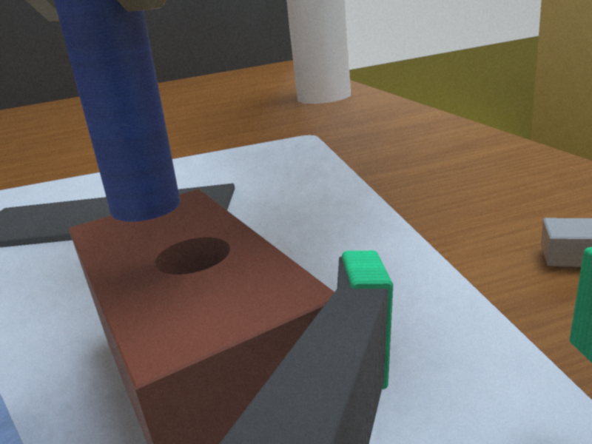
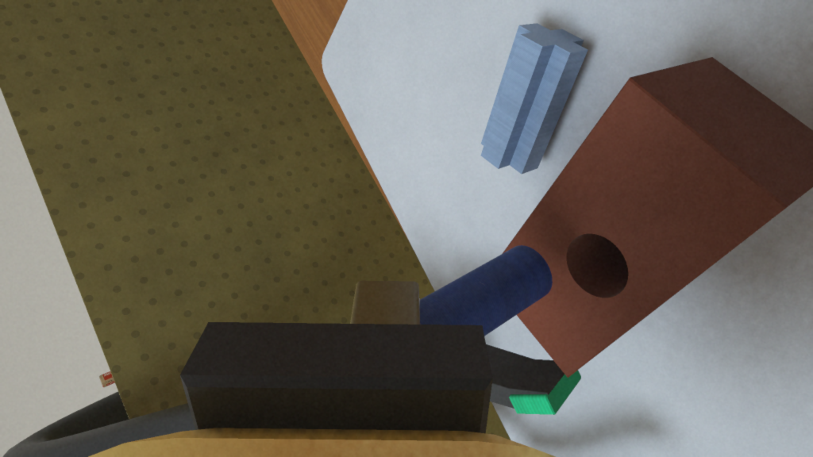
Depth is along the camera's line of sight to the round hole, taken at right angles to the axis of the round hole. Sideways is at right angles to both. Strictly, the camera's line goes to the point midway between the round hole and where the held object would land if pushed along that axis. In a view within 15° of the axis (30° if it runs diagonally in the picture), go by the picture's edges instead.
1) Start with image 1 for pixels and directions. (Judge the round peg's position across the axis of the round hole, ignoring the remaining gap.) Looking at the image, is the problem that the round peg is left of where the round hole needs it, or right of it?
It's left of it.
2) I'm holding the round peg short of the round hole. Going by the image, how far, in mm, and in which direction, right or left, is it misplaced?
9 mm, left
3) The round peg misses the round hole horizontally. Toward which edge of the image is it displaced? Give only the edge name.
left
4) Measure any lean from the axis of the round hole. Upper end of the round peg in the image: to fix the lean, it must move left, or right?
left
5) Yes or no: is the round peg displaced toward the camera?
Yes
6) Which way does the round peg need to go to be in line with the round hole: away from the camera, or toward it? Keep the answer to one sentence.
It needs to go away from the camera.
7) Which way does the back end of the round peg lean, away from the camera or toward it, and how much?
Toward the camera, 3 degrees.
